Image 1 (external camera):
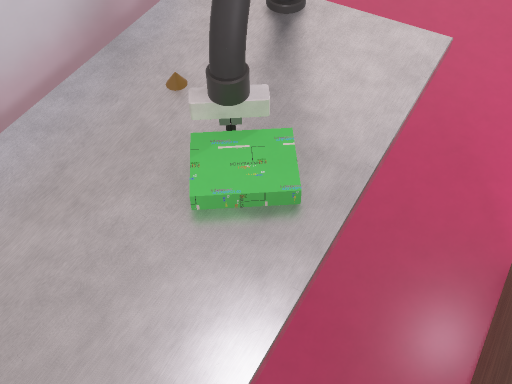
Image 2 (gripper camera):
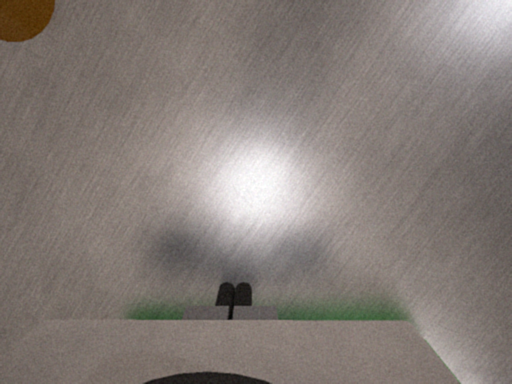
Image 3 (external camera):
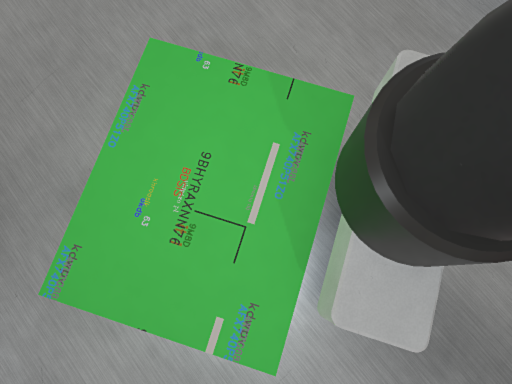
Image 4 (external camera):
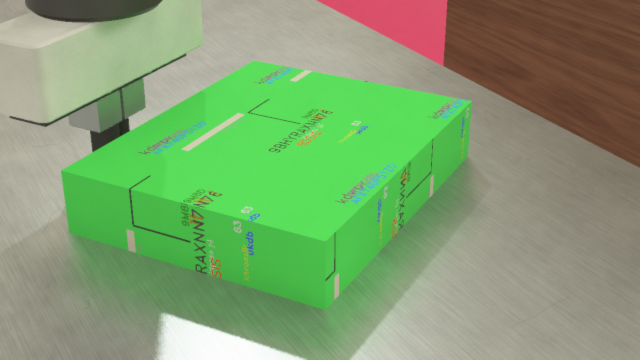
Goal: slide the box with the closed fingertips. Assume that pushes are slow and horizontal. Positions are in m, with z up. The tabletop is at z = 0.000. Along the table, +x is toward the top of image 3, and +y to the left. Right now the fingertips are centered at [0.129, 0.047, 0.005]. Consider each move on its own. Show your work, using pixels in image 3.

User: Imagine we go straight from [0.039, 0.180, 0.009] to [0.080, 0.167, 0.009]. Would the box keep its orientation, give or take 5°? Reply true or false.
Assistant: Center of mass: [209, 195]
Path: [151, 361] to [175, 291]
Looking along the push, its line passes 0.001 m left of the center of mass.
That leaves almost no lever to turn it.
Answer: true

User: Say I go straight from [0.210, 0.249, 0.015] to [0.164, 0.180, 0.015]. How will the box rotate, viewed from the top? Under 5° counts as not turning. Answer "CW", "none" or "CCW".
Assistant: Center of mass: [209, 195]
Path: [67, 101] to [161, 162]
The line of the push goes through the center of mass.
That leaves almost no lever to turn it.
Answer: none
